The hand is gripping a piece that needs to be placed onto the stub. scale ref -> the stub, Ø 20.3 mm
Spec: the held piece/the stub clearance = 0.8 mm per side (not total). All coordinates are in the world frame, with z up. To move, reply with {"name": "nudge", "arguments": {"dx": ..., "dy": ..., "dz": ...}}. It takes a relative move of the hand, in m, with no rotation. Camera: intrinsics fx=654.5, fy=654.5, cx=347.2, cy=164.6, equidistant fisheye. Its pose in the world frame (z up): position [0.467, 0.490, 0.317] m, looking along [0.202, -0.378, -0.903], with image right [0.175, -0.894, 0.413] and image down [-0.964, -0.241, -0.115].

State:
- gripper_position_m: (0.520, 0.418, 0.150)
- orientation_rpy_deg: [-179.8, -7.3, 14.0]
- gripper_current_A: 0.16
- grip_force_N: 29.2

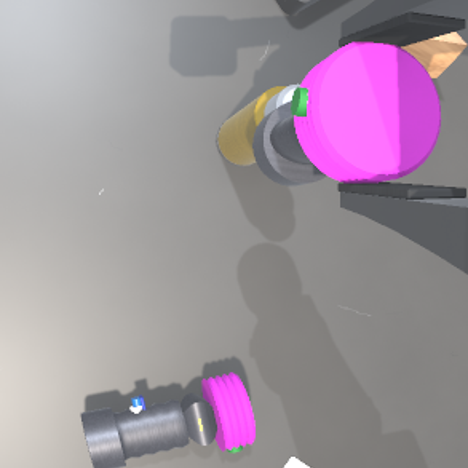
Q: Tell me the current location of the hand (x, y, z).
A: (0.520, 0.418, 0.150)
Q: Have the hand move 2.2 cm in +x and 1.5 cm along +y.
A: {"name": "nudge", "arguments": {"dx": 0.022, "dy": 0.015, "dz": 0.000}}
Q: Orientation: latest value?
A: [-179.8, -7.3, 14.0]
